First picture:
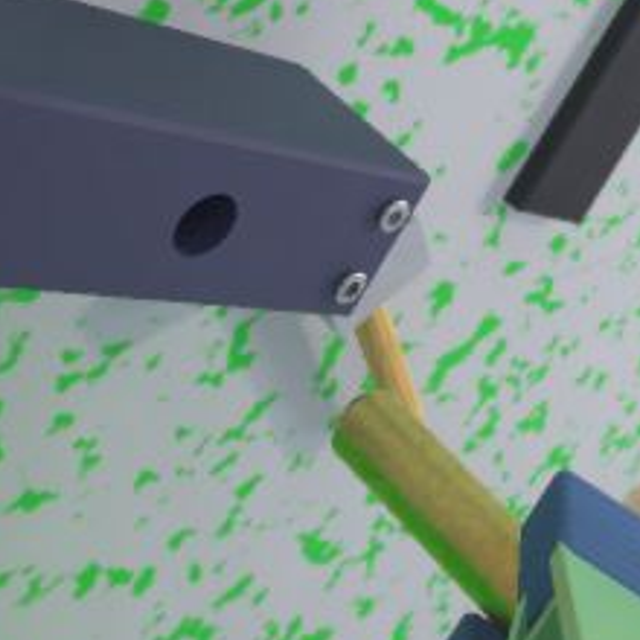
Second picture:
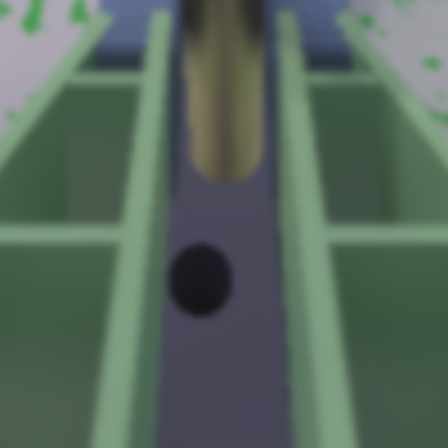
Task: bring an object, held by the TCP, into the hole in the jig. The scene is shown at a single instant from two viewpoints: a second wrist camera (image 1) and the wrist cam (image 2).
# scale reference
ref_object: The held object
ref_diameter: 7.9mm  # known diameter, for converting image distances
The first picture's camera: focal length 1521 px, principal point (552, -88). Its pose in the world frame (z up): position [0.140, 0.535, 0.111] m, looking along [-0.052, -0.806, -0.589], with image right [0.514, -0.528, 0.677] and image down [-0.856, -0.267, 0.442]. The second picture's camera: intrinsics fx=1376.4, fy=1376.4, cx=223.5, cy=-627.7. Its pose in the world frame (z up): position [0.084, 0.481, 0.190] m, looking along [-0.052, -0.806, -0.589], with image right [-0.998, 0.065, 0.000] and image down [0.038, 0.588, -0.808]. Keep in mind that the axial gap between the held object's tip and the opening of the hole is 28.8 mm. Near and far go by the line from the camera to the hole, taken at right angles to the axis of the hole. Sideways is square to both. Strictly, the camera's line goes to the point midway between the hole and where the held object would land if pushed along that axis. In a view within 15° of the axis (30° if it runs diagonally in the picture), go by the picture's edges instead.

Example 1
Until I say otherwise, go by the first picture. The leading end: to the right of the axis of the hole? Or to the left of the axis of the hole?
Left
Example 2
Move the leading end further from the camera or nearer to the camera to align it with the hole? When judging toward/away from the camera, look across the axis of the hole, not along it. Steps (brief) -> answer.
The first picture: leading end at (356, 415), hole at (205, 225)
The second picture: leading end at (226, 151), hole at (200, 279)
Let g be the gap along the axis, d the offset away from the first picture's camera, and s the offset to the right in the first picture
s ≈ -2.2 mm
In the first picture it looks 24.3 mm out along the axis: 0.78 g + 0.62 d = 24.3
In the second picture it looks 11.8 mm out along the axis: 0.35 g + 0.85 d + 0.38 s = 11.8
Solving: g = 28.7 mm, d = 3.0 mm
So: Nearer
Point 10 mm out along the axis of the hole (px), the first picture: (256, 278)
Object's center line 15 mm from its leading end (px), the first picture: (452, 515)
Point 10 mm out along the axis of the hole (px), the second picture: (199, 244)
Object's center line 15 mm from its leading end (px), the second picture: (225, 83)
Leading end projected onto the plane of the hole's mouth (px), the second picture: (225, 262)
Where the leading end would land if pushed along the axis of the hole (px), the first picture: (202, 251)
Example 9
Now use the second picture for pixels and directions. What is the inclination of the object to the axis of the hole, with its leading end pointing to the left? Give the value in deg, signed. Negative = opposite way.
0
